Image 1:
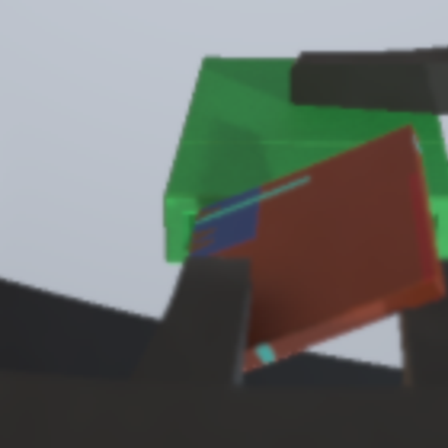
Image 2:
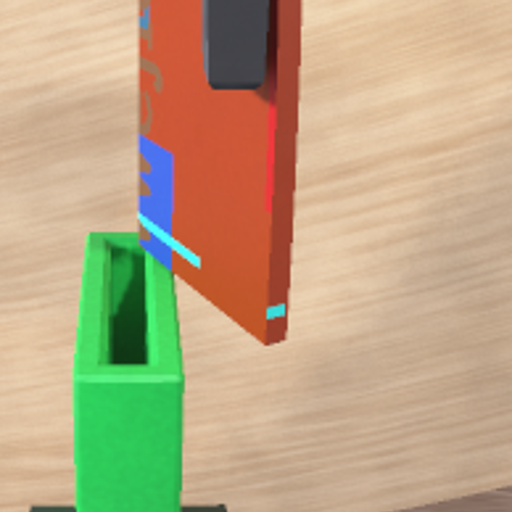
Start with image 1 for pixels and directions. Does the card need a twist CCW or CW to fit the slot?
It needs a 25° twist CW.

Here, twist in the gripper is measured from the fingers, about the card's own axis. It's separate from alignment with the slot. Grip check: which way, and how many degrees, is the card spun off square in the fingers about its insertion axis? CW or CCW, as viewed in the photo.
CCW 25°

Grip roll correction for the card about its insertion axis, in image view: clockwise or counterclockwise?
clockwise

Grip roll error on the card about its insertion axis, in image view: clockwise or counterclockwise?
counterclockwise

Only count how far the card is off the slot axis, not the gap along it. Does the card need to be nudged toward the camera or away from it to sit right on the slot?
Away from it
